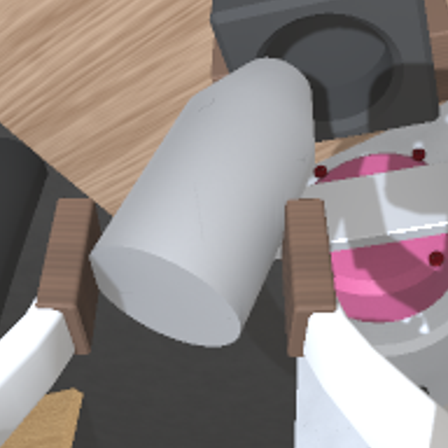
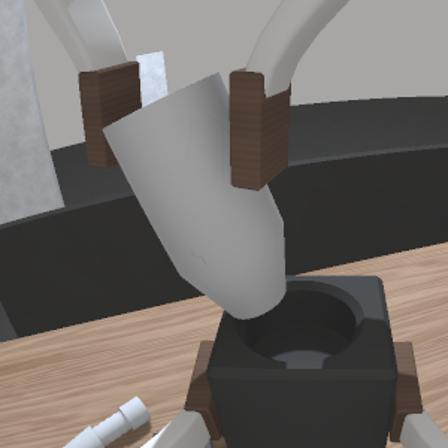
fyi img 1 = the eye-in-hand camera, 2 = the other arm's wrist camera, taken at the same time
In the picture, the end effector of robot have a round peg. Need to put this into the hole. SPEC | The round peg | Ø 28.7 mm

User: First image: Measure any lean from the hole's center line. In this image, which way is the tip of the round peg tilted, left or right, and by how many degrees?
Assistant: Right, 19 degrees

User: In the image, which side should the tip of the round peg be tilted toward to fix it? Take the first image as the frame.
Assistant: Left

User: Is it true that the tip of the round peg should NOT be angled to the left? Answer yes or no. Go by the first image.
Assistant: no

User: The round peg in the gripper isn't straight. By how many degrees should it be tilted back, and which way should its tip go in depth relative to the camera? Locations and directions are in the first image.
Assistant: 2°, tip away from the camera

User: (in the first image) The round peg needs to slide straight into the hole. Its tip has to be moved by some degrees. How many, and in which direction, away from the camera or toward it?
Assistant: 2 degrees, away from the camera.

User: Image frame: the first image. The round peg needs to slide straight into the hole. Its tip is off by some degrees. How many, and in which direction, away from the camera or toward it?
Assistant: 2 degrees, toward the camera.

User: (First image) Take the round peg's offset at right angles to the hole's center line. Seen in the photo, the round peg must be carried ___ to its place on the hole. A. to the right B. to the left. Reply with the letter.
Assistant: A

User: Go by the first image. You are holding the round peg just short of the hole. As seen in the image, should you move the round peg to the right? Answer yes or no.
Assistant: Yes
